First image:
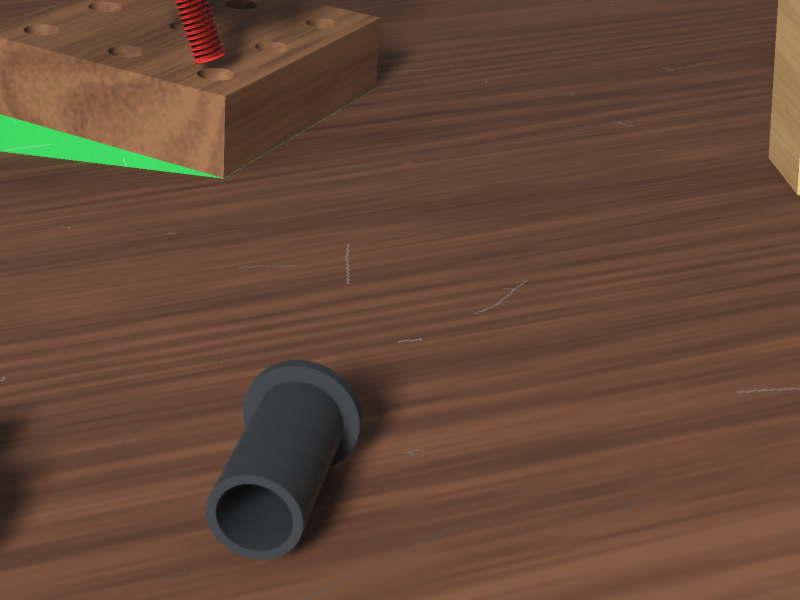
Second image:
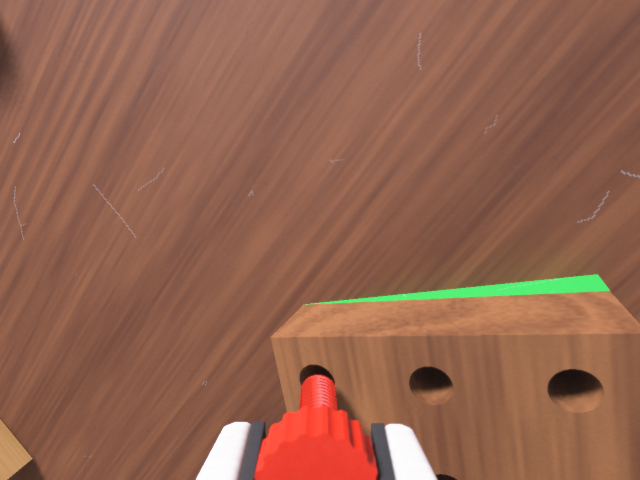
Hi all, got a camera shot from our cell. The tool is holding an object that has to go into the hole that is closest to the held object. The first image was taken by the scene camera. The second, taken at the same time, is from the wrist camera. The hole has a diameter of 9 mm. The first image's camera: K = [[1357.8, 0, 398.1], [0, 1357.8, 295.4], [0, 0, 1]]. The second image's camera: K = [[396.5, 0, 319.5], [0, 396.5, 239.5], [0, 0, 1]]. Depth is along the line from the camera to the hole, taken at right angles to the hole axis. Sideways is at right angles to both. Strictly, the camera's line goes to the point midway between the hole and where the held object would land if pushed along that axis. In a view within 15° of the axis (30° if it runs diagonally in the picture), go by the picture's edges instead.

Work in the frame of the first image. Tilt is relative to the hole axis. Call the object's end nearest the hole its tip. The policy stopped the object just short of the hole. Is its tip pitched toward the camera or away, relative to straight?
Its tip is pitched toward the camera.

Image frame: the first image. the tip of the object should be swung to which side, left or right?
left

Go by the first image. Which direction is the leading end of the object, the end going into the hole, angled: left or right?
right

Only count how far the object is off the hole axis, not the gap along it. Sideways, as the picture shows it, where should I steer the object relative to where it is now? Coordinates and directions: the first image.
Further right

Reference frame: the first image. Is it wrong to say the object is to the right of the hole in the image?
Yes

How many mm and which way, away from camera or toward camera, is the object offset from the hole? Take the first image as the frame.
1 mm away from the camera.

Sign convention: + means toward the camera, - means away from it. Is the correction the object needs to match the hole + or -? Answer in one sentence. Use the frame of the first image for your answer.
The correction is +.
